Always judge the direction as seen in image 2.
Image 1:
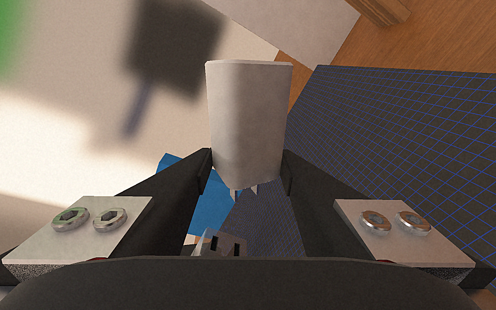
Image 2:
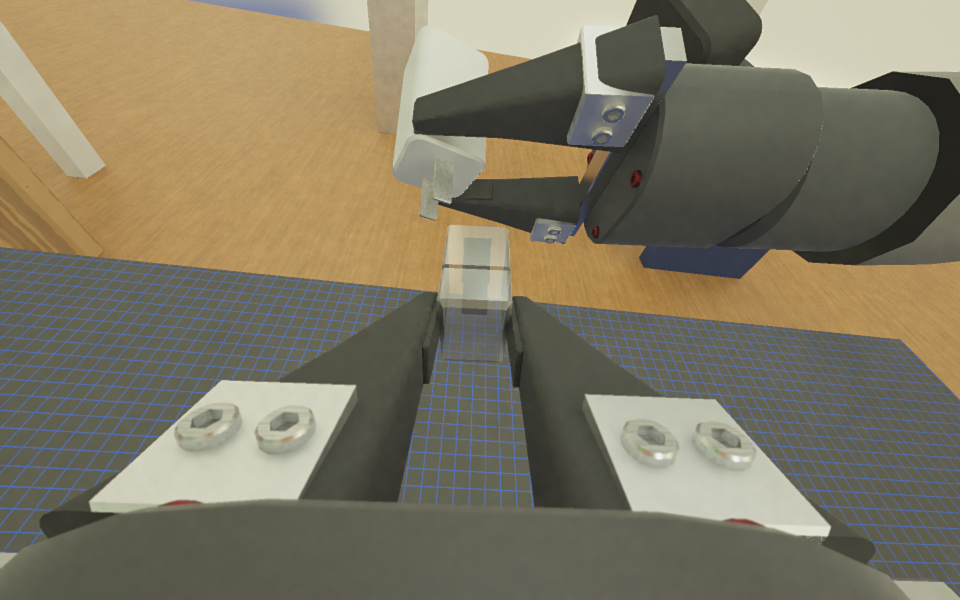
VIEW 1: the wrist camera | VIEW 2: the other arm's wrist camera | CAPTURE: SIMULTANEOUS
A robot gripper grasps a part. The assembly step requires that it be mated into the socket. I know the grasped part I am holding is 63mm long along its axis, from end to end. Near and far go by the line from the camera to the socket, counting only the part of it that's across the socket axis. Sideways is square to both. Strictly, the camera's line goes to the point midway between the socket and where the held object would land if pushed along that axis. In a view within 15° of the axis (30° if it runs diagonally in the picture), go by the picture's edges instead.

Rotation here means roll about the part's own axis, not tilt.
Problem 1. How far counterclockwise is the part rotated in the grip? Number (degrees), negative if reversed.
-27.4
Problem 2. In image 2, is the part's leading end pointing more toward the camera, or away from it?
Toward
